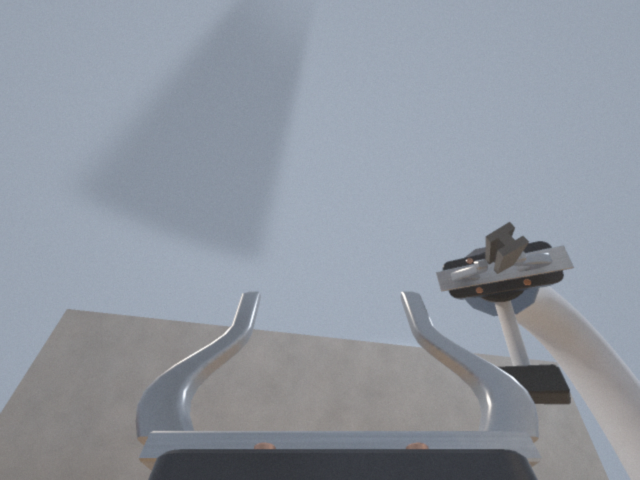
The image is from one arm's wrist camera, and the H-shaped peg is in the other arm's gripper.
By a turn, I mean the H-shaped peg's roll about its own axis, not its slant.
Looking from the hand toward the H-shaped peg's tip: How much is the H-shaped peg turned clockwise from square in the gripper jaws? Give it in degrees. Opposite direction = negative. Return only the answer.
+20

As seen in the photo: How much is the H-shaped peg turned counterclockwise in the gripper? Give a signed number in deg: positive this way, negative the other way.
+20

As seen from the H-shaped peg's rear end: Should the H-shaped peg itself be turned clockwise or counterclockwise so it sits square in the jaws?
Counterclockwise

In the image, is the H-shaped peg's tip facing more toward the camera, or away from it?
Toward
